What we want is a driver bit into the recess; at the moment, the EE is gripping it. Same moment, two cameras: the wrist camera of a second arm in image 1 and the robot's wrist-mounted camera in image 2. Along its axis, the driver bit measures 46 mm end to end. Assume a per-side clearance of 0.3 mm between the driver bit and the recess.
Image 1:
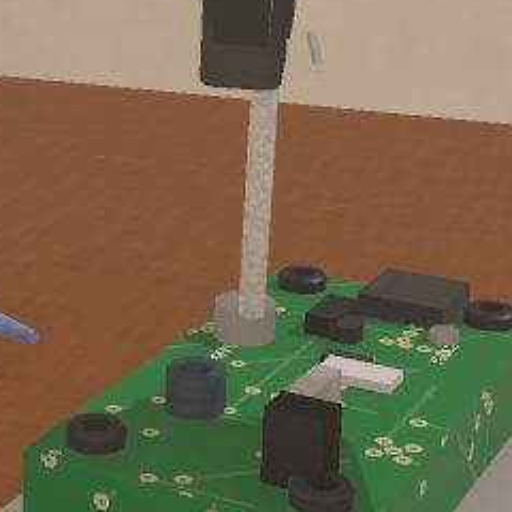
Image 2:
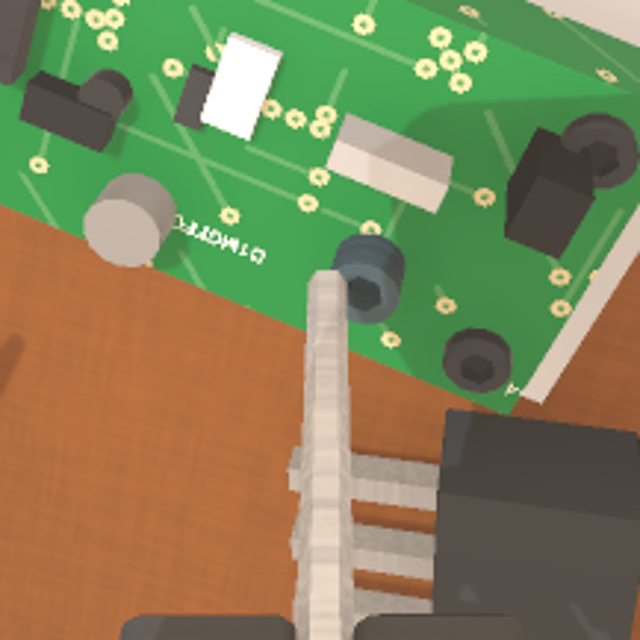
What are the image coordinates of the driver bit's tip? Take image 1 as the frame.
(251, 313)

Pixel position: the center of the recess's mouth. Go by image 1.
(196, 367)

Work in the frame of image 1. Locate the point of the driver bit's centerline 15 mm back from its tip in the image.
(258, 189)

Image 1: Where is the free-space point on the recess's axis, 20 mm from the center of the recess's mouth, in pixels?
(201, 189)

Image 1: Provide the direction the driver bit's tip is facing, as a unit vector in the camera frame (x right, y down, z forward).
[0.01, 0.88, 0.47]

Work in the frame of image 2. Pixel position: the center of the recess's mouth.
(361, 294)

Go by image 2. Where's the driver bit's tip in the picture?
(327, 281)

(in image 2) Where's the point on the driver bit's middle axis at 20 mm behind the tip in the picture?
(325, 477)

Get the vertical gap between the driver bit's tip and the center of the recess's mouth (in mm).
5.9 mm

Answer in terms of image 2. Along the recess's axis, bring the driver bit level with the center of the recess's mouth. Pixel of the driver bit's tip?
(340, 239)

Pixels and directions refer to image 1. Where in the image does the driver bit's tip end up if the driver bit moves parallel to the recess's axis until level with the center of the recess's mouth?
(249, 365)

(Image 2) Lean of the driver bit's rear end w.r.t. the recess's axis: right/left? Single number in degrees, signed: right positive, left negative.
10

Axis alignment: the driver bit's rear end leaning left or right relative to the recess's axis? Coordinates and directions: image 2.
Right

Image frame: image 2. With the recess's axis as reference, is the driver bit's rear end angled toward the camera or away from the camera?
Toward

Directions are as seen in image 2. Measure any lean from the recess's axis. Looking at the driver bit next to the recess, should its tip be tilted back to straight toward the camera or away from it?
Its tip should be tilted back toward the camera.

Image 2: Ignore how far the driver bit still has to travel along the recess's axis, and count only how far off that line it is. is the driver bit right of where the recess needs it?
no

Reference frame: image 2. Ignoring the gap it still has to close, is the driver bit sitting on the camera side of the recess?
Yes

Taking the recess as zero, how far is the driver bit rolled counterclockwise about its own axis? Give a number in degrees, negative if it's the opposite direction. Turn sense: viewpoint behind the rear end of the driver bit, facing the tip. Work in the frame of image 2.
20
